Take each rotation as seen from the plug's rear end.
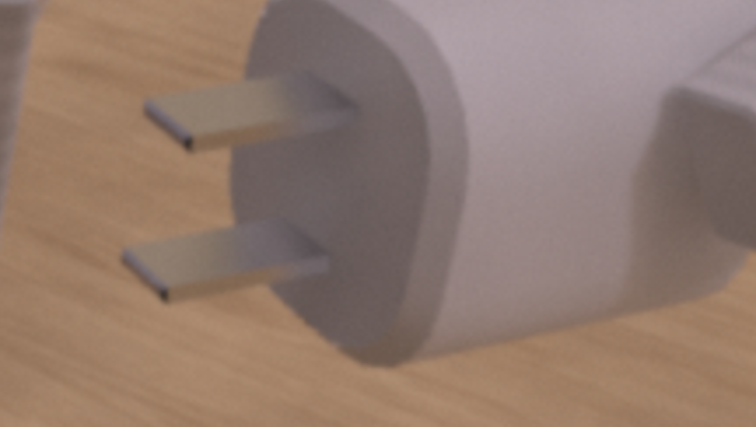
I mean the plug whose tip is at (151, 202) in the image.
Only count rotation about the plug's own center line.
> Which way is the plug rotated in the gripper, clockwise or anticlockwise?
anticlockwise
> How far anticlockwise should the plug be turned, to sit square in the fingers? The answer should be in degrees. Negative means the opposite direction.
-12.6
